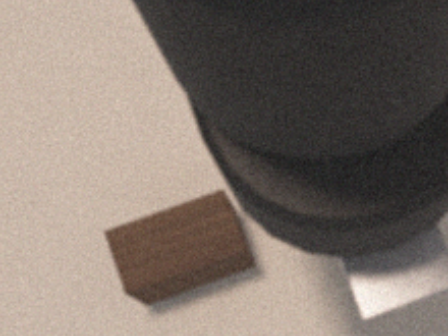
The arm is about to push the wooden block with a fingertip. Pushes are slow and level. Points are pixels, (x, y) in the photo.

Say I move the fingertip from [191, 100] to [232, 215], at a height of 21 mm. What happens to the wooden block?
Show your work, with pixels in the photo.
In the photo, it goes mostly down.
The center of mass is at [183, 249]. Projected to the push's height, it's at [178, 244].
The push's line passes right of the center of mass.
Pushing down, right of the center of mass, turns it clockwise.
Answer: It slides, and turns clockwise by about 30° (seen from above).
